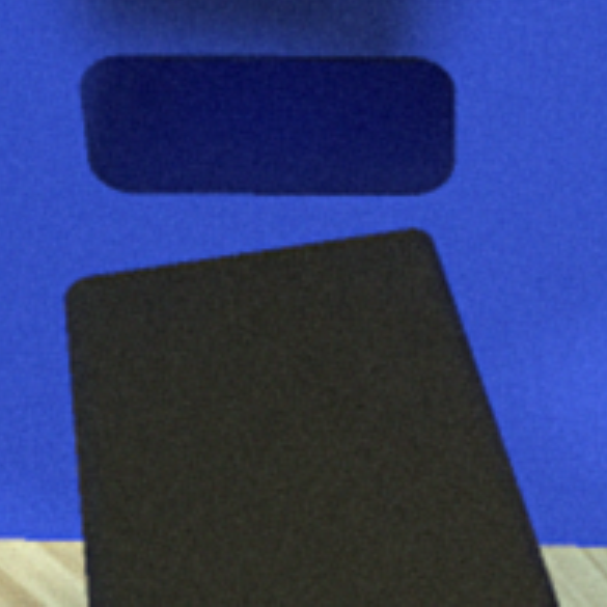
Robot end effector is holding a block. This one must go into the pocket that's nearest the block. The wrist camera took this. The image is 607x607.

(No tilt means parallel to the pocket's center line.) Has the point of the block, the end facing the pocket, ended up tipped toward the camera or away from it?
Away from it

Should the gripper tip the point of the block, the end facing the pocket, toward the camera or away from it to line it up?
Toward the camera

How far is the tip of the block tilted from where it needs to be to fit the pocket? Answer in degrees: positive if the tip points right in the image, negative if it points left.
-13°

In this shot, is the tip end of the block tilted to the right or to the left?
It's tilted to the left.

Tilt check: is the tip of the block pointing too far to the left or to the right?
left

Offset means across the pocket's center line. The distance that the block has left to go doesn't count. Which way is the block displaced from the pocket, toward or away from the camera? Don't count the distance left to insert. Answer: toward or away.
away

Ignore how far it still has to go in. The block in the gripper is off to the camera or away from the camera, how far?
Away from the camera, 1.0 mm.

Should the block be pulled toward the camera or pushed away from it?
pulled
